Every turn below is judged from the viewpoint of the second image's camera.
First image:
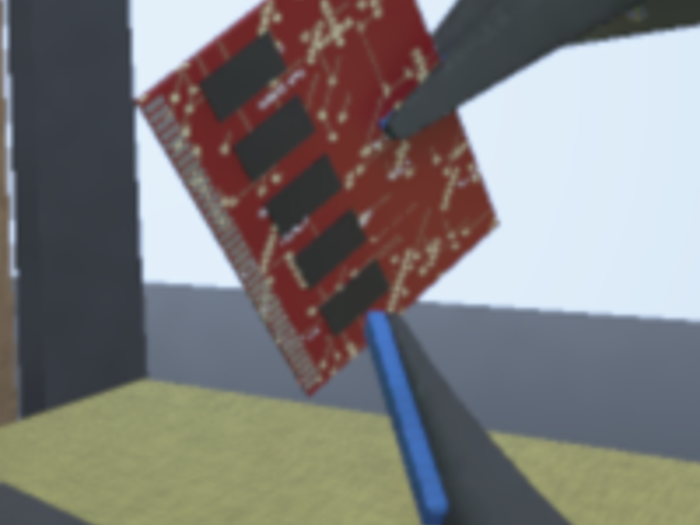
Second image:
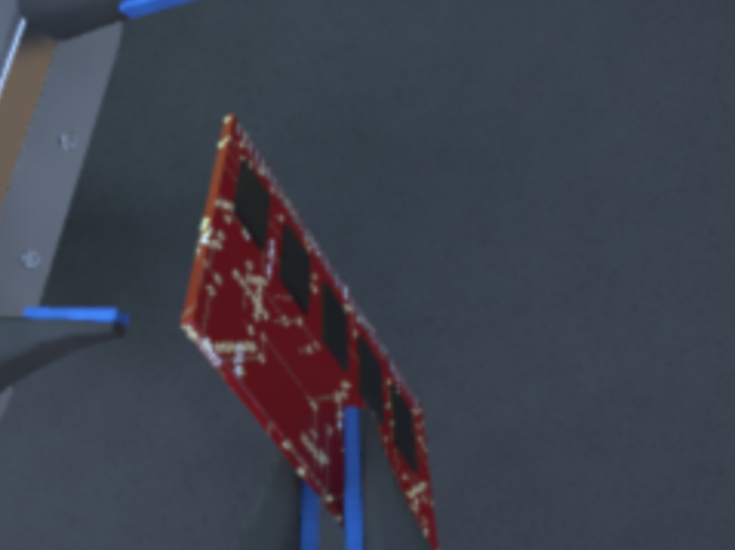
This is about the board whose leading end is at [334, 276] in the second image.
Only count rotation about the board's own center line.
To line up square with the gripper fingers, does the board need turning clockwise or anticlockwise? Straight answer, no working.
clockwise
